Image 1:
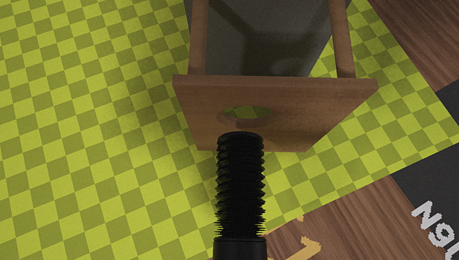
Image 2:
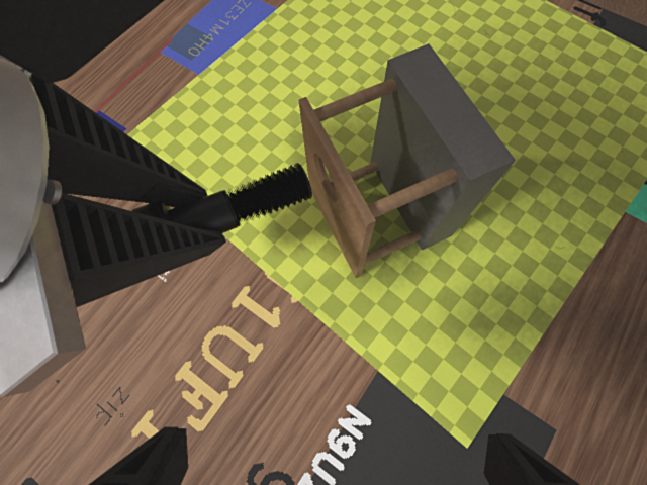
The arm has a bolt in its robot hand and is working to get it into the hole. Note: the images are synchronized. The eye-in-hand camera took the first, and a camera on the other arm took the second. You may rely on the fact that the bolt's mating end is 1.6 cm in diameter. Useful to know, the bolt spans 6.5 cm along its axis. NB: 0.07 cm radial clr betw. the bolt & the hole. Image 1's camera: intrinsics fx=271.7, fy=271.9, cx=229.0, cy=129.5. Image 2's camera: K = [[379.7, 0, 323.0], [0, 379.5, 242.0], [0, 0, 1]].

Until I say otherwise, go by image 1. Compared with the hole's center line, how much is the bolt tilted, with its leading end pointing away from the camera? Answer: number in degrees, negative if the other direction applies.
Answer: 4
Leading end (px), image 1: (240, 139)
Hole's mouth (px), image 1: (247, 118)
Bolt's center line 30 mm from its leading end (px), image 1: (239, 235)
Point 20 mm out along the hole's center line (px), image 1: (247, 176)
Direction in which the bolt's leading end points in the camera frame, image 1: [0.02, -0.92, 0.39]
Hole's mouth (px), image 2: (324, 178)
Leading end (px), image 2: (305, 180)
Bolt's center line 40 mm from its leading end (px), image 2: (209, 216)
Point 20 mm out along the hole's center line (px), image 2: (279, 197)
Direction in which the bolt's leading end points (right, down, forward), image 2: [0.91, -0.38, 0.19]
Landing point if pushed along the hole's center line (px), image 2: (322, 173)
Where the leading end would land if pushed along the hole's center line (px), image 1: (240, 117)
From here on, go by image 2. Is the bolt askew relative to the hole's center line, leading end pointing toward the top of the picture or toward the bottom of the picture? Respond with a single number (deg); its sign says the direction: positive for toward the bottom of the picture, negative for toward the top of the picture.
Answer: 2
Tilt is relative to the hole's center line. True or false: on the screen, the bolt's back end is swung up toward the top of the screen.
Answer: True
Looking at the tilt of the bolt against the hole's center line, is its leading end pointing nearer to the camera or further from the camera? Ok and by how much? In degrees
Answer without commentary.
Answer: Further, 4°
